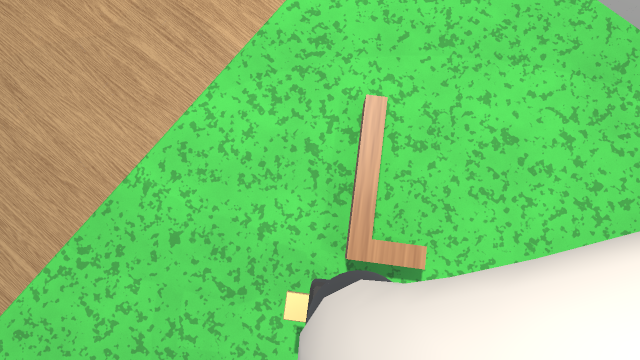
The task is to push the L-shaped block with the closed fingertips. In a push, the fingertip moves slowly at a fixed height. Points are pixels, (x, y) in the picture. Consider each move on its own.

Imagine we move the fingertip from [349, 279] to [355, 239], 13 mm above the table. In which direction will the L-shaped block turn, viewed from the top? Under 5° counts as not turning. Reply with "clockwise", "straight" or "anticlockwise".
straight

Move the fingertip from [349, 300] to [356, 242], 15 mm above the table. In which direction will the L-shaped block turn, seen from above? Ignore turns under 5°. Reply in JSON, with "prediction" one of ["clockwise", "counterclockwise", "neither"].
{"prediction": "neither"}

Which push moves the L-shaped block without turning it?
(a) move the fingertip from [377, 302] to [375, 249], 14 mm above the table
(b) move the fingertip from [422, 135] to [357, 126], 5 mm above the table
(a)

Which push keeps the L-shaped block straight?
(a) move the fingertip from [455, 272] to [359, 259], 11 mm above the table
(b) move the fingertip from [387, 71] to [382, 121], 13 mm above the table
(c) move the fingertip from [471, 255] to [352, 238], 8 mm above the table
(b)

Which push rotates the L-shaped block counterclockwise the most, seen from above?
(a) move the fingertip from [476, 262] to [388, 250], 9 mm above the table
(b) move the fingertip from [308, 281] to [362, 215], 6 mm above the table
(b)

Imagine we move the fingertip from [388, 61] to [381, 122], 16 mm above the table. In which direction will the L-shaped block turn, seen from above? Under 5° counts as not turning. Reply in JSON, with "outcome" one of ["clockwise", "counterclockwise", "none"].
{"outcome": "none"}

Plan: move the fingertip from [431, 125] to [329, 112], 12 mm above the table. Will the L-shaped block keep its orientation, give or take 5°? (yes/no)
no

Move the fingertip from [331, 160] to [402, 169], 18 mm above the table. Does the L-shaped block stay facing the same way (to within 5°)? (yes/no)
no

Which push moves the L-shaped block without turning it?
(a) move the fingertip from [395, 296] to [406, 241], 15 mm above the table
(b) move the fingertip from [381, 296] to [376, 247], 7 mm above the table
(b)
